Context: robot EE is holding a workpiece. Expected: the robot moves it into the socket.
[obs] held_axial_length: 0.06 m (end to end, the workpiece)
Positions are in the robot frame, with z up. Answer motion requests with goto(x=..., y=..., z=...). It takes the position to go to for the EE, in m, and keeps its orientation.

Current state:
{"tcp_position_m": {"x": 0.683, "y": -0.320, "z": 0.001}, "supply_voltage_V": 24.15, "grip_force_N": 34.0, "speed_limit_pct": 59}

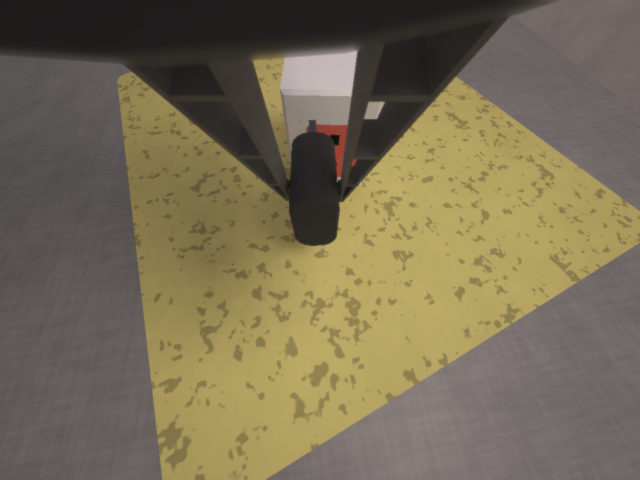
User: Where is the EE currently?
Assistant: {"x": 0.683, "y": -0.320, "z": 0.001}
